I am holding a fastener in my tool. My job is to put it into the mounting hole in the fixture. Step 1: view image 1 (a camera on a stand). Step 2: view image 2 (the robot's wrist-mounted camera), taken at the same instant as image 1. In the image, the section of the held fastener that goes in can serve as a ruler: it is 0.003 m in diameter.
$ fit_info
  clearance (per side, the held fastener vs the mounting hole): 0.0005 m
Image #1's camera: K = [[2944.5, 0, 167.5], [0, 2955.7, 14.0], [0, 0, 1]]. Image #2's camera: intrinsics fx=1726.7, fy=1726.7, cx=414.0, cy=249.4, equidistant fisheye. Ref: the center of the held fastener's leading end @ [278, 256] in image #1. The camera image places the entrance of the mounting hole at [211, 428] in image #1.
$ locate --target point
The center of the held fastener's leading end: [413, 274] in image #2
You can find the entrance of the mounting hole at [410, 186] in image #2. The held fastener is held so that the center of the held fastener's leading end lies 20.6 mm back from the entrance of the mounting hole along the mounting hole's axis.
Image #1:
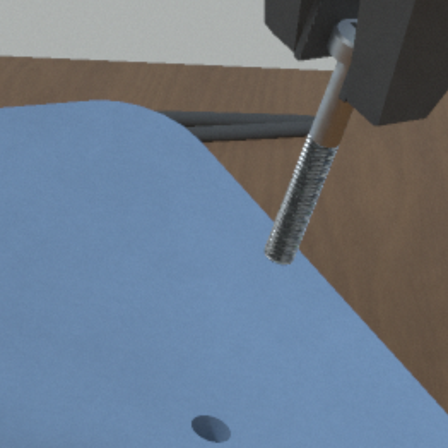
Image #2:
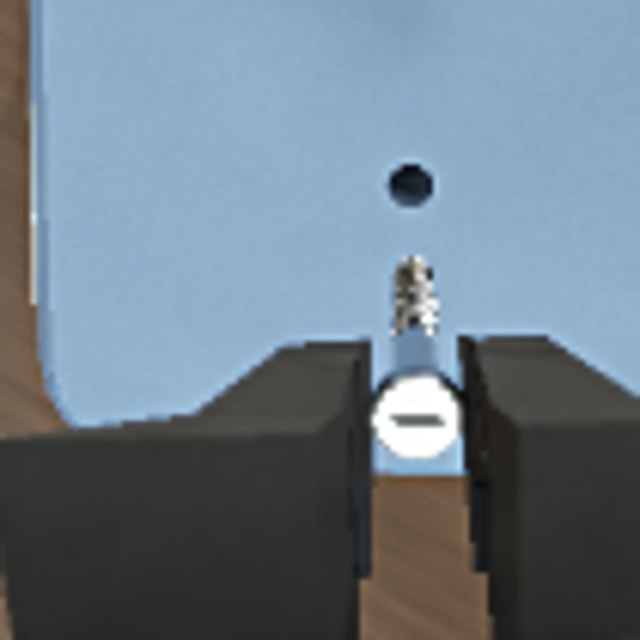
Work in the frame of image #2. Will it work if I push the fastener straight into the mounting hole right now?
Yes. It's lined up and straight, so push it straight in.
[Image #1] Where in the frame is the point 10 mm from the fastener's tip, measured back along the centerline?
[313, 167]
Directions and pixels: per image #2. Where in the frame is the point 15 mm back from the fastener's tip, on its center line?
[415, 357]
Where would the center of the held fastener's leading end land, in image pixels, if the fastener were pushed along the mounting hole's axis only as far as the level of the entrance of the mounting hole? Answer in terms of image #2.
[410, 186]
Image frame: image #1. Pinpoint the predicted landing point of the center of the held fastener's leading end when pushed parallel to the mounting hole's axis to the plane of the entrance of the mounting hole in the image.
[211, 428]
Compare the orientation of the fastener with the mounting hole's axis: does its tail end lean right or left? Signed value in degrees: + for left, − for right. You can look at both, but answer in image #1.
-0.3
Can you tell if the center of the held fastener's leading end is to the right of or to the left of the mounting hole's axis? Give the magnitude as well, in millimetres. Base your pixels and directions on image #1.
0 mm
